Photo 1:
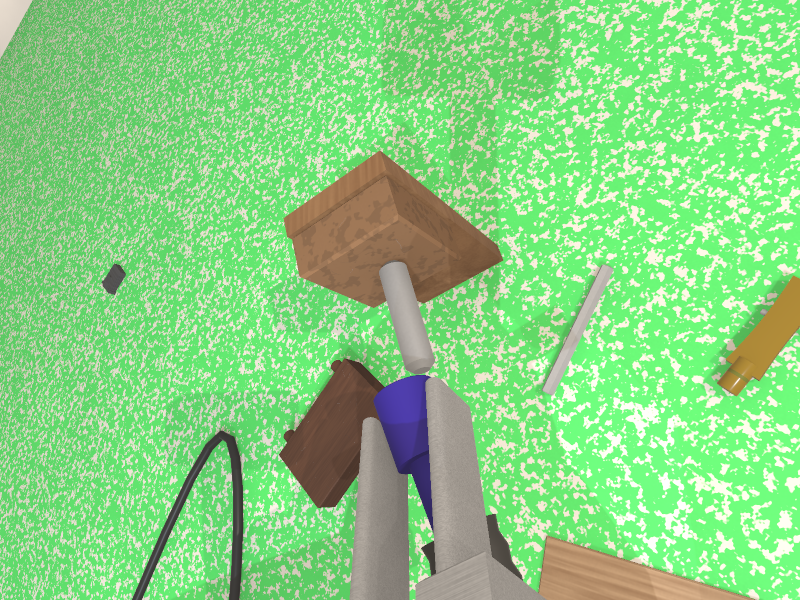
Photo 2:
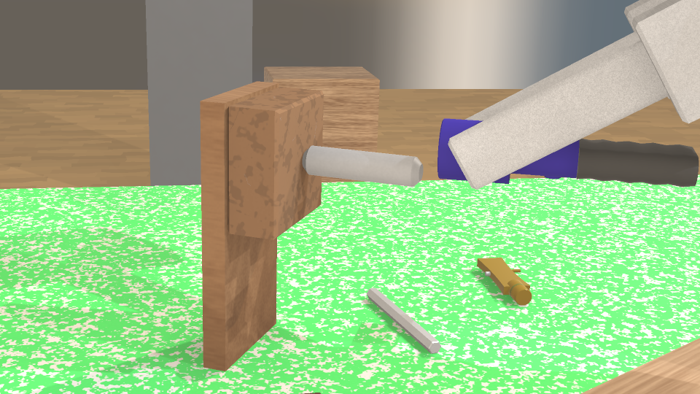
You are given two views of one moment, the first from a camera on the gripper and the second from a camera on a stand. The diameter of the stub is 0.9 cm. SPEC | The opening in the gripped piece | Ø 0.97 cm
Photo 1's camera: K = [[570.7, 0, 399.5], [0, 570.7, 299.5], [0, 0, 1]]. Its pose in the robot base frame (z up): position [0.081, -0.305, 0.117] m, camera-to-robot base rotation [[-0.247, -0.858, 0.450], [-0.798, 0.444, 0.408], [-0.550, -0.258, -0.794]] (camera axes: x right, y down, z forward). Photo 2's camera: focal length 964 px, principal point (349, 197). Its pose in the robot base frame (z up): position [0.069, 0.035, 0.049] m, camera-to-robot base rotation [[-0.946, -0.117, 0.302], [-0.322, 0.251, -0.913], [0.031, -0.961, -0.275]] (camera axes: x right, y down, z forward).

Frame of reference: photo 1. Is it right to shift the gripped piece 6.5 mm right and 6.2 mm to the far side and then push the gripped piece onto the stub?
No. Tilt the gripped piece's tail end 6° left and 4° to the far side, pivoting on its leading end. Then make that move, and slide it straight on.
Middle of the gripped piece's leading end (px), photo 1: (403, 390)
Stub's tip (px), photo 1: (422, 370)
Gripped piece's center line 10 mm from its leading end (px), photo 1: (416, 424)
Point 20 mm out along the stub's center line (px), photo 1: (441, 437)
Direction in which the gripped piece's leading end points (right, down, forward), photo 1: [-0.34, -0.80, 0.50]
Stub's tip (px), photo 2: (421, 172)
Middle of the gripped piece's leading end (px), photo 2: (441, 148)
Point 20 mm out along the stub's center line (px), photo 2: (487, 180)
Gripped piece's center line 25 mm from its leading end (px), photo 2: (529, 154)
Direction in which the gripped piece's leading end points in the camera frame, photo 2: [-0.98, -0.08, 0.19]
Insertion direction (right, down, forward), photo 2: [-0.95, -0.12, 0.30]
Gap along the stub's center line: 6.3 mm
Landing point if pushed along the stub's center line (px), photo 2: (420, 146)
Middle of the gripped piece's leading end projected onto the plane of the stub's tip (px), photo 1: (397, 369)
